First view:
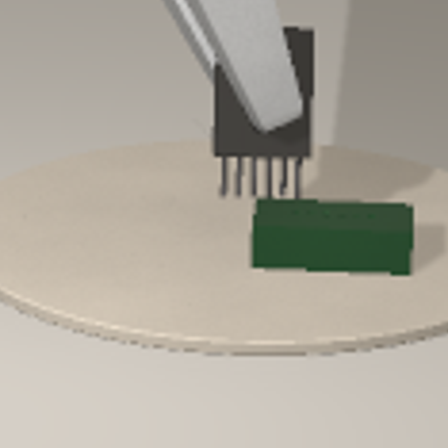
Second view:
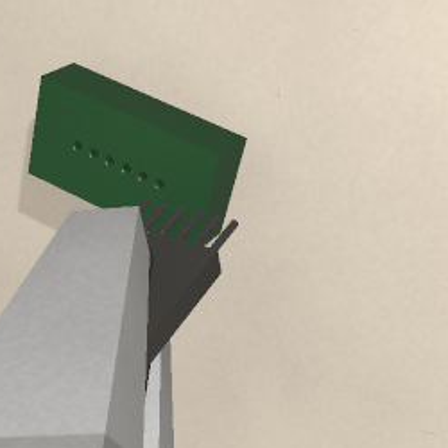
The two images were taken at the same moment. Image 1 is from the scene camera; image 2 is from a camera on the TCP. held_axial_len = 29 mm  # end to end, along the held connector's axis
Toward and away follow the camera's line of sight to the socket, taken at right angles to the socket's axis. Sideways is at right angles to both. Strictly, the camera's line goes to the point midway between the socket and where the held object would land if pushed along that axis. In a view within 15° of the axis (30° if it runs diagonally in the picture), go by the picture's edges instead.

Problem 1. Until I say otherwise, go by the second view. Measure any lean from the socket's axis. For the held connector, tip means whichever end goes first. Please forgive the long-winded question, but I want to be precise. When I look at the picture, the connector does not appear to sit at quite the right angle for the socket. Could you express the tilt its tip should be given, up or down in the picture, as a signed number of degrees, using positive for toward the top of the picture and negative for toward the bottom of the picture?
-12°
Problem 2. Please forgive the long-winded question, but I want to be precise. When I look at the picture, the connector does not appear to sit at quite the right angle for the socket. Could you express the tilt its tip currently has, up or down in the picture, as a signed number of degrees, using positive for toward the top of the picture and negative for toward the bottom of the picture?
+12°
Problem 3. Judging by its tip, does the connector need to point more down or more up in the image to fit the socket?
down
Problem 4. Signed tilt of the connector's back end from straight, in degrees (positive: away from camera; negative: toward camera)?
+14°
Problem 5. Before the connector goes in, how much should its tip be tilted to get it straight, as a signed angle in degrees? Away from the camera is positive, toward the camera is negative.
+14°
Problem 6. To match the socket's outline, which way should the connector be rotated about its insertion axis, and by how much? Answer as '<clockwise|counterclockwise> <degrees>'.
clockwise 14
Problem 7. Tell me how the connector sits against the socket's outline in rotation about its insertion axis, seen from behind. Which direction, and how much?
Counterclockwise, 14 degrees
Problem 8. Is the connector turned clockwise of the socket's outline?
No.
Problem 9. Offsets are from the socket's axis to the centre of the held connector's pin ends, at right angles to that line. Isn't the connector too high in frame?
No
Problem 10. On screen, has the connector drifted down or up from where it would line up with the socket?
Down
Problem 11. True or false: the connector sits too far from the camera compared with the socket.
False
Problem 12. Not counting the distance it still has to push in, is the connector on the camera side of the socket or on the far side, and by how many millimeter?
On the camera side, 7.4 mm.
